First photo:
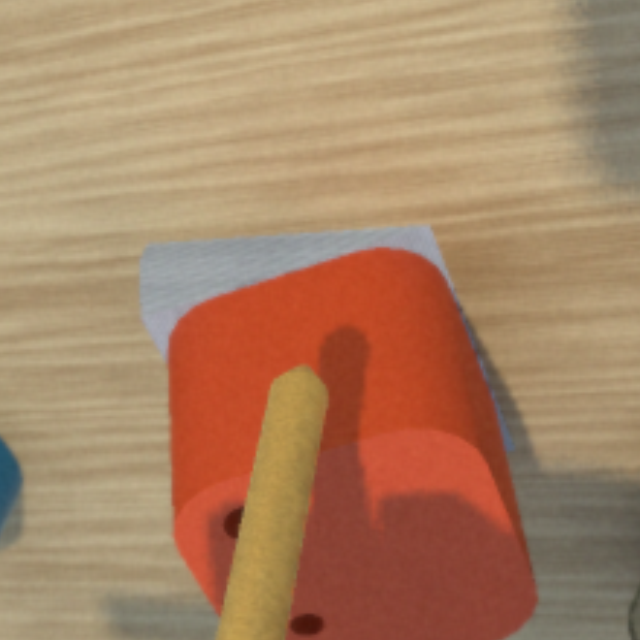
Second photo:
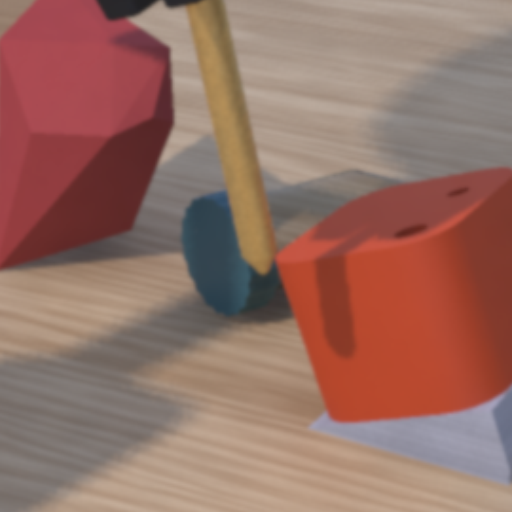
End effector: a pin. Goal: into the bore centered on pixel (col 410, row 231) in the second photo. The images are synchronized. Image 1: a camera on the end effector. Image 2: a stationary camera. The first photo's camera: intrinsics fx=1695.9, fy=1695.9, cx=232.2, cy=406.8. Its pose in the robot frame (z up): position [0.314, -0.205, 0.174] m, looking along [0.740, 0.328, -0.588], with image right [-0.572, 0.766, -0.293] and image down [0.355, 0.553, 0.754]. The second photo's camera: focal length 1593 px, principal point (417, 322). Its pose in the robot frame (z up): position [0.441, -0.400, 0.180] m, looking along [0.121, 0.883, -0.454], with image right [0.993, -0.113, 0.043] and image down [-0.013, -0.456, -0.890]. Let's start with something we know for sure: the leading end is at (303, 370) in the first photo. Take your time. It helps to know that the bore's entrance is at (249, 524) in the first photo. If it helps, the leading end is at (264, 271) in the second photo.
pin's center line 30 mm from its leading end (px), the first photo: (264, 571)
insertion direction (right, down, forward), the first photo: [-0.05, -0.70, 0.71]
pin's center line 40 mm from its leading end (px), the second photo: (217, 60)
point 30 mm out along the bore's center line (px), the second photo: (363, 79)
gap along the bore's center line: 4.5 mm
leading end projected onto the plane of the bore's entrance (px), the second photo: (272, 294)
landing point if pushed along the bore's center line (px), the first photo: (300, 343)
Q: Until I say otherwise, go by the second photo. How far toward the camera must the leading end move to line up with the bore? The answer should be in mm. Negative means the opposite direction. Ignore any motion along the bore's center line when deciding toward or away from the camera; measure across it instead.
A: -13.3
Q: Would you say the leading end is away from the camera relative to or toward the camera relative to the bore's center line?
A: toward
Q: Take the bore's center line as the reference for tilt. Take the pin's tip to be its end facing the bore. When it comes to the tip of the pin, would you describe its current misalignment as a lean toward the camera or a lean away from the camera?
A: Away
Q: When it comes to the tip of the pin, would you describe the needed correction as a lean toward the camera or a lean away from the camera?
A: Toward
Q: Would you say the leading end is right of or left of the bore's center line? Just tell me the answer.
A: left
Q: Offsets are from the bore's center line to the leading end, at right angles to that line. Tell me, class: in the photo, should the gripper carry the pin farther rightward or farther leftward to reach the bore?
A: It should carry it farther rightward.
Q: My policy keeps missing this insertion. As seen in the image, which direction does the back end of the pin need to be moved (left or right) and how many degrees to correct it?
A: Left, 6 degrees
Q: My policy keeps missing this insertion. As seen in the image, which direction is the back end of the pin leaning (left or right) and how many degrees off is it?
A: Right, 6 degrees
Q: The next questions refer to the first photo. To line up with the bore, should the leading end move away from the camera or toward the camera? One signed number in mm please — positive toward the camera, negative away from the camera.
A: -29.9
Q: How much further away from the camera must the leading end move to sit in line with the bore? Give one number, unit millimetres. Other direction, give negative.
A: 29.9
